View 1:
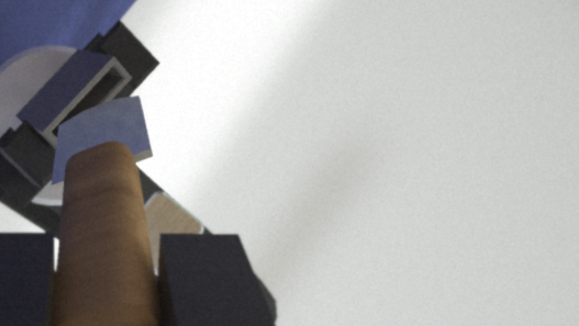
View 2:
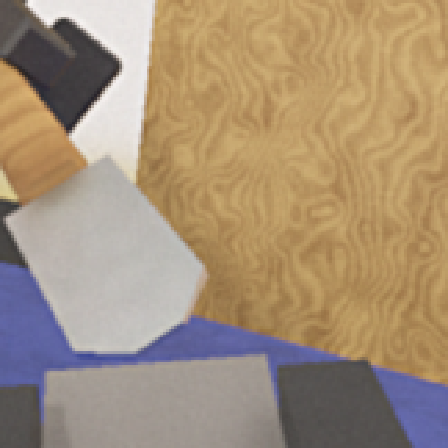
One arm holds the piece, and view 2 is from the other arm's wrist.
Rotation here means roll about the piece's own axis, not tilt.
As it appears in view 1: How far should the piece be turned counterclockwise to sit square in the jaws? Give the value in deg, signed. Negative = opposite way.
-22
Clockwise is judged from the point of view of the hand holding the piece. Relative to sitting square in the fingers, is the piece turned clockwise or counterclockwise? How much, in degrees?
counterclockwise, 22°
